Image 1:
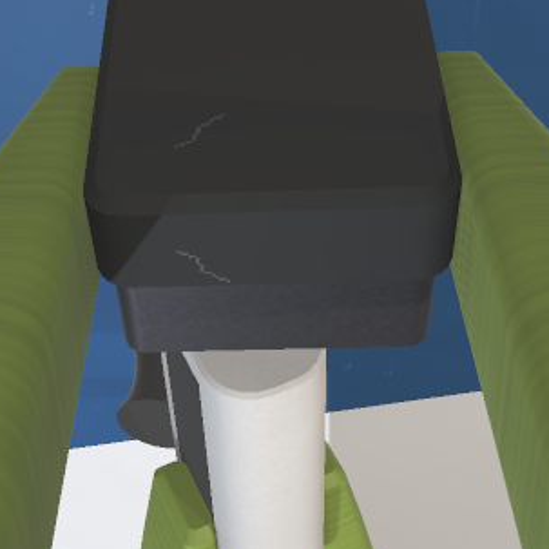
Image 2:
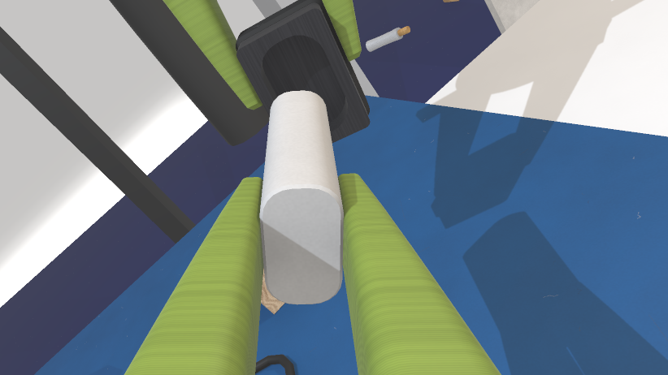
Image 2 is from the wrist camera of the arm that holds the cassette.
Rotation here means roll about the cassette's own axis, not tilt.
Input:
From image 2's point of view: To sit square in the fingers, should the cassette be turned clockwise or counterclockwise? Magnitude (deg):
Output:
0 deg

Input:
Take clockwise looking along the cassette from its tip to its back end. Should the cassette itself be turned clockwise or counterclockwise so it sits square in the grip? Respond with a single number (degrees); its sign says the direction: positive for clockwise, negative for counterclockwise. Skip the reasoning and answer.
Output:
0
